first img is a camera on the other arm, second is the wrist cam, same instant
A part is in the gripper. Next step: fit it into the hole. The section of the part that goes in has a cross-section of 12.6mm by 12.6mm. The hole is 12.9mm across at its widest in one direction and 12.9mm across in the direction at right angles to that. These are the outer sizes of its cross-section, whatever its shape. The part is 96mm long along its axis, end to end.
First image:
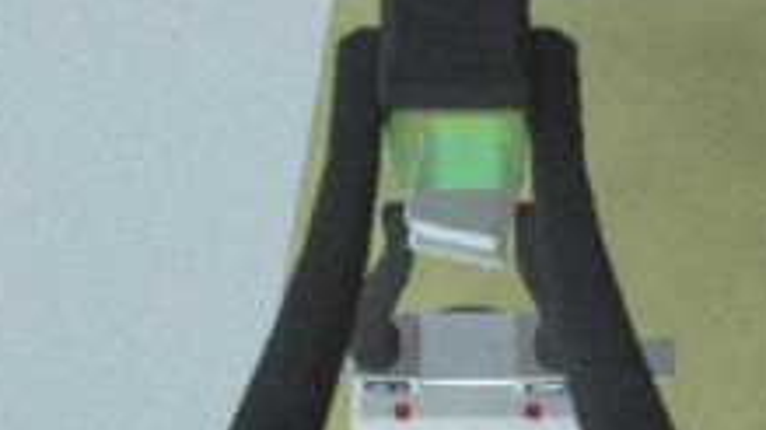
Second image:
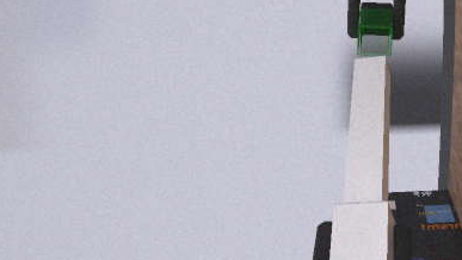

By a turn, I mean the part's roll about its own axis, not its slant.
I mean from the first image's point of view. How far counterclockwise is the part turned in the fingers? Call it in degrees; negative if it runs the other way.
-12

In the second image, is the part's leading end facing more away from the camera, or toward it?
away

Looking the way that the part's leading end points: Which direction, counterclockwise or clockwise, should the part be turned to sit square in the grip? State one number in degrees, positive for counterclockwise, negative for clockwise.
-12
